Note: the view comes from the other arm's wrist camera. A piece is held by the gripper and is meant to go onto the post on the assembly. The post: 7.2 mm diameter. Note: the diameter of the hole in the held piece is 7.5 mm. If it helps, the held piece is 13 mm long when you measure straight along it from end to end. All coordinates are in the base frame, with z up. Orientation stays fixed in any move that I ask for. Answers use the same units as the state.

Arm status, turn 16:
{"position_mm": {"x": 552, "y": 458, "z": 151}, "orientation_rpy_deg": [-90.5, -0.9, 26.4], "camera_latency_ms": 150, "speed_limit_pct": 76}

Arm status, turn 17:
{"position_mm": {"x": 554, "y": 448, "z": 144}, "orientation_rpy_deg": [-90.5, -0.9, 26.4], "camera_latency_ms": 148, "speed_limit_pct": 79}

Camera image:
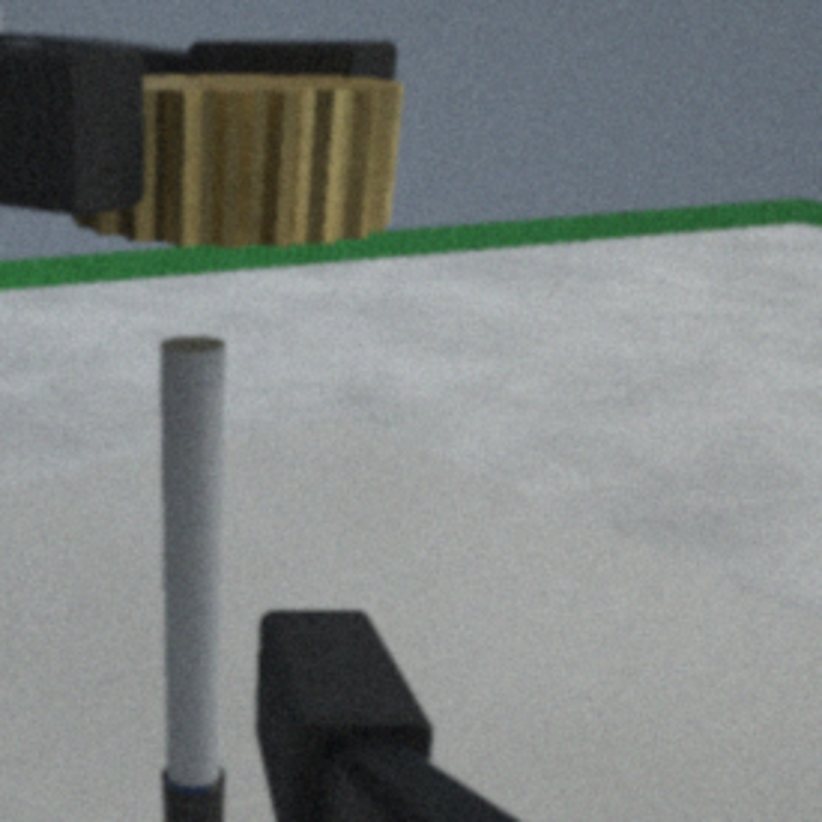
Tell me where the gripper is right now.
{"x": 554, "y": 448, "z": 144}

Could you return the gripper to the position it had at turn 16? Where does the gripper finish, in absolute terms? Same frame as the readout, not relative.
{"x": 552, "y": 458, "z": 151}
